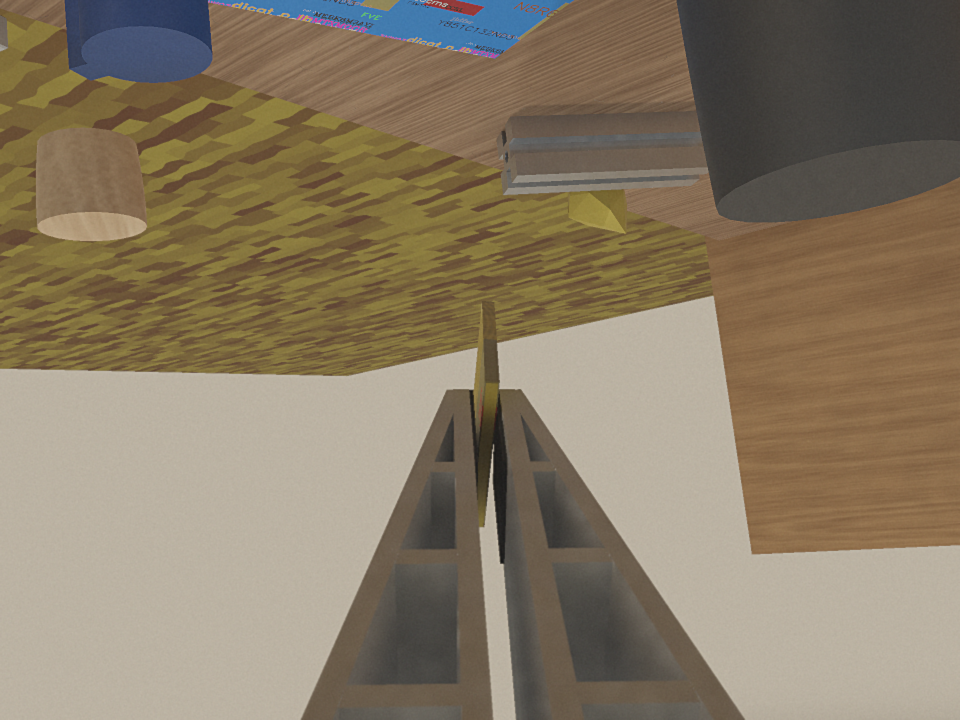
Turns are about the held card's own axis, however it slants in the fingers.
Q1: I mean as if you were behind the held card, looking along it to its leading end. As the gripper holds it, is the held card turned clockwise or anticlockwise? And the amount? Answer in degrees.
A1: clockwise, 4°
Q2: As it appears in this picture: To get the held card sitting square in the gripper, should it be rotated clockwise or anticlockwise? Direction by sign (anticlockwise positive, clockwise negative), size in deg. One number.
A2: 4
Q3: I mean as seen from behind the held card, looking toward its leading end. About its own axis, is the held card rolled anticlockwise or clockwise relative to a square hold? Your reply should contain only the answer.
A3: clockwise
